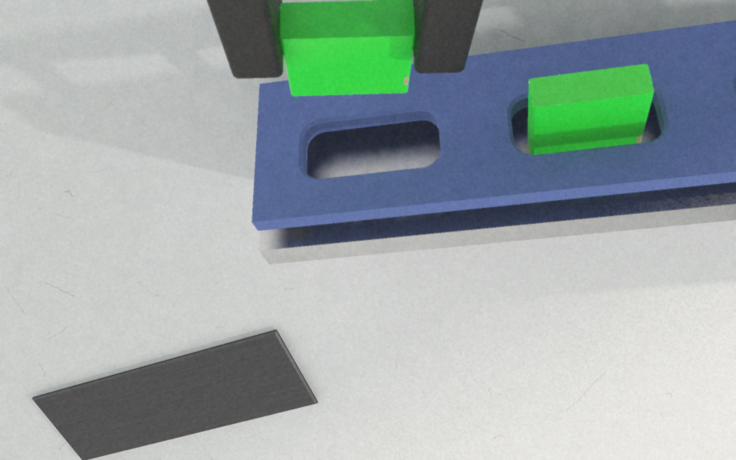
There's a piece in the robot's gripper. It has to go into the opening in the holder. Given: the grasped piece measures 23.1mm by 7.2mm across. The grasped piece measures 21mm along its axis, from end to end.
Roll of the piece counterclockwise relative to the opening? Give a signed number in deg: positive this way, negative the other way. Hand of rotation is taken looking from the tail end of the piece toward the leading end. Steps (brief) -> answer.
Across its leading end, its midline runs from [290, 79] to [407, 76]
Matched to the opening, that would run from [290, 79] to [407, 76]
So it's rolled about 0°
=> 0
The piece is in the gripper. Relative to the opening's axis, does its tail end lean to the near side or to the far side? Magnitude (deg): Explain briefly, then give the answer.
If it were straight, the piece would be seen about 40° from end-on
It's seen about 28° from end-on
Its tail end leans 40 - 28 = 12° to the near side, so its leading end points to the far side
=> 12 degrees to the near side
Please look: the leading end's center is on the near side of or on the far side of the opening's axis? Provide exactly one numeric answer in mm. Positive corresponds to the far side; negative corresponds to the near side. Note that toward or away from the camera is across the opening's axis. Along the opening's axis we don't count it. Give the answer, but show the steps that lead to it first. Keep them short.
Leading end at [349, 78], opening at [369, 142]
Gap along the axis ≈ 18.8 mm
Pushed straight in, it lands at [366, 130]
Its miss has a component of 12.4 px to the far side
Scale that way ≈ 3.74 px/mm
Offset = 12.4 / 3.74 = 3.3 mm
=> 3.3
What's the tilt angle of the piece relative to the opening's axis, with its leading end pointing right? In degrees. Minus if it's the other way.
-8
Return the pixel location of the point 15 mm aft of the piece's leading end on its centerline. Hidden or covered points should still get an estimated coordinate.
[347, 38]
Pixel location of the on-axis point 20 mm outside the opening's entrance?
[351, 87]
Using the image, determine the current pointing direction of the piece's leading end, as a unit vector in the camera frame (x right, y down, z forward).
[-0.01, 0.28, 0.96]
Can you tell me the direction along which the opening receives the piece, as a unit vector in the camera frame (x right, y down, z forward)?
[0.18, 0.44, 0.88]
